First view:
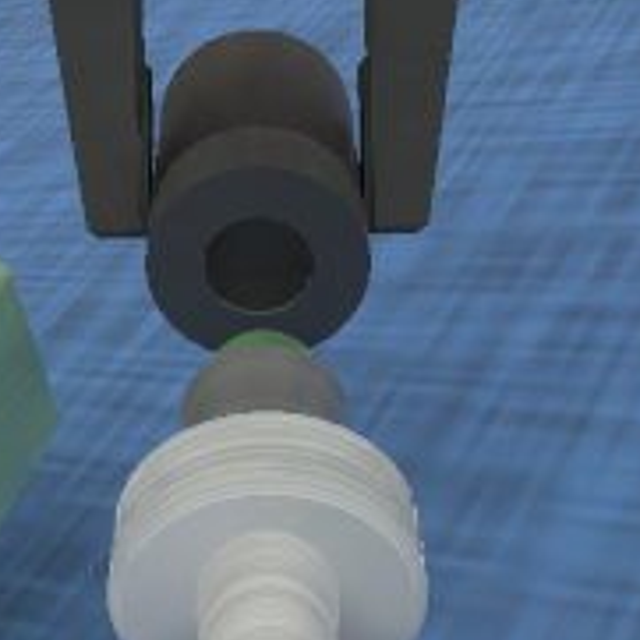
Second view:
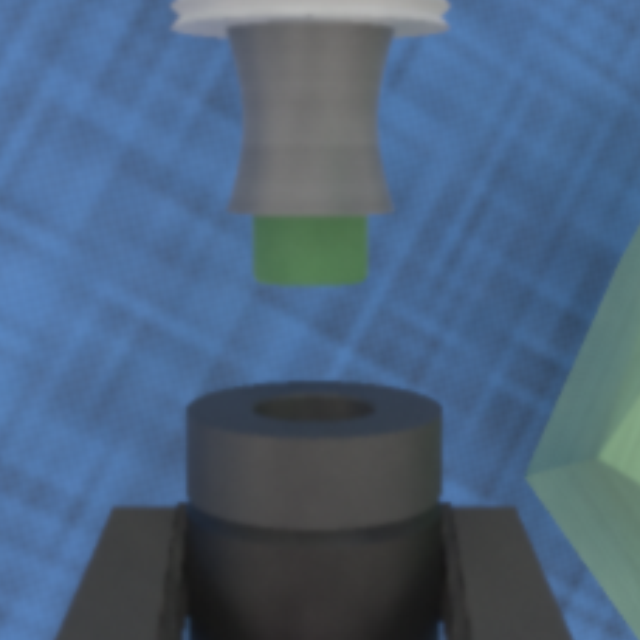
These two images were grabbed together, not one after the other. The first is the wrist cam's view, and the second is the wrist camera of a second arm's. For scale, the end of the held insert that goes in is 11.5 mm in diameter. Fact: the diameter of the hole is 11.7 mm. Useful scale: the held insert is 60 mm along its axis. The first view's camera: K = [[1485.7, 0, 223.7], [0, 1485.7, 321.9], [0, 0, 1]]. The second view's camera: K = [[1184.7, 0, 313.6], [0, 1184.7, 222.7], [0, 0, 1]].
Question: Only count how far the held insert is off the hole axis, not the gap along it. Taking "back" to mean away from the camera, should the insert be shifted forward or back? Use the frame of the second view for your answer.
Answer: forward

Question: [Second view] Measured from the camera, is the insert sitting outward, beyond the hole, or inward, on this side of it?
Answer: Outward

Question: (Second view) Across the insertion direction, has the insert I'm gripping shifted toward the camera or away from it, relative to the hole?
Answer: It has shifted away from the camera.
